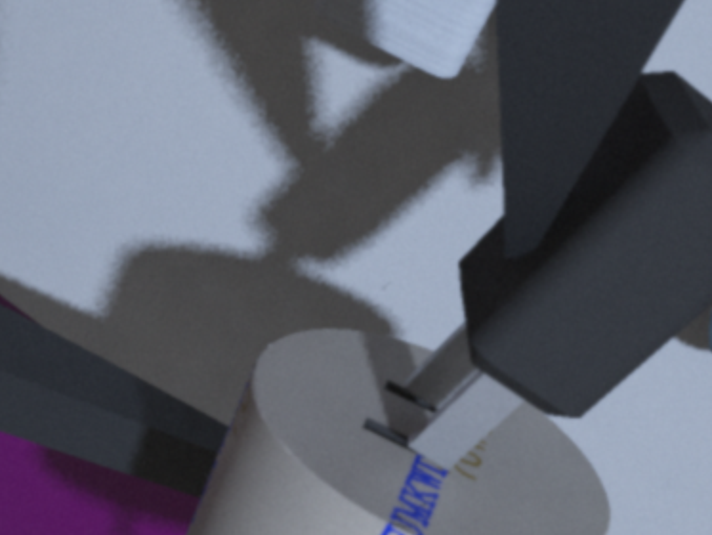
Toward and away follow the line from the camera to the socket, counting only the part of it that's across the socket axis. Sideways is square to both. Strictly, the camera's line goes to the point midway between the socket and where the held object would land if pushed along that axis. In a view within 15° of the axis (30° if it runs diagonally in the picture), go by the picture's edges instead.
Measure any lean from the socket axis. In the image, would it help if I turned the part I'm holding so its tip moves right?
Yes
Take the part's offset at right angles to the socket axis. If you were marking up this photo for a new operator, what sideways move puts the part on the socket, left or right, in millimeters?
Left, 3.0 mm
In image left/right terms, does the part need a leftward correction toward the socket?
Yes
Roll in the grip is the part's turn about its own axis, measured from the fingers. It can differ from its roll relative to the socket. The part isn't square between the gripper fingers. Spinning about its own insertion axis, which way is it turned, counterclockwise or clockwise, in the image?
clockwise
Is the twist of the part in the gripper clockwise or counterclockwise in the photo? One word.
clockwise
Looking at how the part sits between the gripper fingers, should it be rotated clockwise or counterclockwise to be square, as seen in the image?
Counterclockwise
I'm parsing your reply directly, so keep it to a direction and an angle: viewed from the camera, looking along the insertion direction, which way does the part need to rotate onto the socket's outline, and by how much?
clockwise 17°
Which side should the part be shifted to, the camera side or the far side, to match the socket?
The far side, 3.1 mm.
